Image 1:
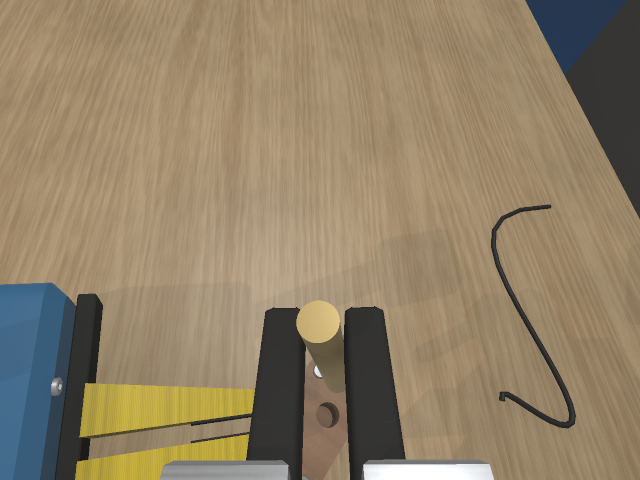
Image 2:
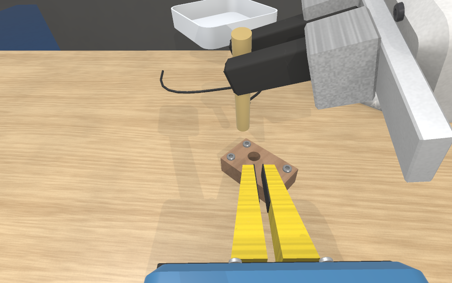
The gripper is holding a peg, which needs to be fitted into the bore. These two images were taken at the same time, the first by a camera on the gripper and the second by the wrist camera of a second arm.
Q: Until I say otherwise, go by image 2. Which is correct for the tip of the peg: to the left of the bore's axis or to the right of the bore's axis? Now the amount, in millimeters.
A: left, 8.2 mm
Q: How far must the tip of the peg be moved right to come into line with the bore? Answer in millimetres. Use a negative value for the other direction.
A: 8.2
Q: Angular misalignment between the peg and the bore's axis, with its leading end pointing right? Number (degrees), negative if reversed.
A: 0.3
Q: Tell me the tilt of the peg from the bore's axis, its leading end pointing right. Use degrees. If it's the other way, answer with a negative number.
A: 0.3
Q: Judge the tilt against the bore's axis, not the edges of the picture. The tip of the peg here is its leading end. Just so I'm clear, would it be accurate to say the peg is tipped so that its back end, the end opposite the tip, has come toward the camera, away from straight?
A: Yes
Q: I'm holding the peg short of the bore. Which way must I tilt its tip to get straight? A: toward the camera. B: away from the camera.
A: A
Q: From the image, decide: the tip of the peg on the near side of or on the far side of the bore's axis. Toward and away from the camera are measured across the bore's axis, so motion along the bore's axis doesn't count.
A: near side
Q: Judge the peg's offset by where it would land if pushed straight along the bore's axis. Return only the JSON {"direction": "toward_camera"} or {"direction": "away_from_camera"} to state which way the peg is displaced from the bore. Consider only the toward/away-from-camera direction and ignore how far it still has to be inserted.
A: {"direction": "toward_camera"}
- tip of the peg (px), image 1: [337, 379]
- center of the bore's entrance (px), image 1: [327, 414]
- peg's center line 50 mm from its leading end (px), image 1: [325, 342]
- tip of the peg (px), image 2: [243, 126]
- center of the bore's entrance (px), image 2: [254, 156]
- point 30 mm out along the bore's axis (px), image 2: [255, 124]
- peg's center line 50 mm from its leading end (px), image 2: [242, 65]
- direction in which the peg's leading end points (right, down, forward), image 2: [0.07, 0.51, 0.86]
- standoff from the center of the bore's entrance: 30.2 mm
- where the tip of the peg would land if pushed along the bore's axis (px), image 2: [242, 157]
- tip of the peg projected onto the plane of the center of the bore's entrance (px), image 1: [321, 393]
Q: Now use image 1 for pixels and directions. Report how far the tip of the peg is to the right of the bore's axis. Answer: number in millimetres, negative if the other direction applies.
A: -2.6
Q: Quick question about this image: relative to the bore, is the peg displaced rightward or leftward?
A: It's displaced leftward.
